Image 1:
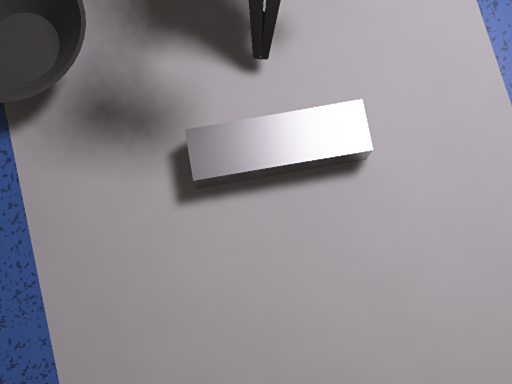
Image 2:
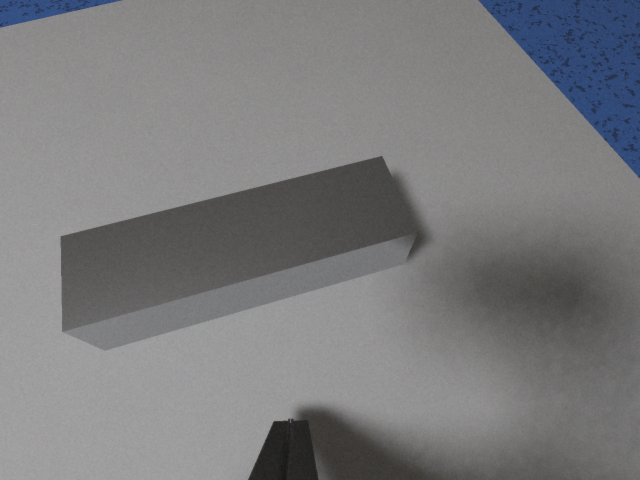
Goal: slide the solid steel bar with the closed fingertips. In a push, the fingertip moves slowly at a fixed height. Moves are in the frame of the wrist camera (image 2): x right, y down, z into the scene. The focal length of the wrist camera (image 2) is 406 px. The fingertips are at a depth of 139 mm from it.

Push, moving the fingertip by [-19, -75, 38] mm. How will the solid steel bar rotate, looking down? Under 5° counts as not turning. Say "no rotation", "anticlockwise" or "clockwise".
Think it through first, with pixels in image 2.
The push goes from [291, 429] to [254, 217].
In image 2, it goes mostly up.
The center of mass is at [246, 251].
The push's line passes right of the center of mass.
Pushing up, right of the center of mass, turns it counterclockwise.
Answer: anticlockwise

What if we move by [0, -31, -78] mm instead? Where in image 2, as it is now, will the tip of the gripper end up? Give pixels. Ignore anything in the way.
[254, 468]
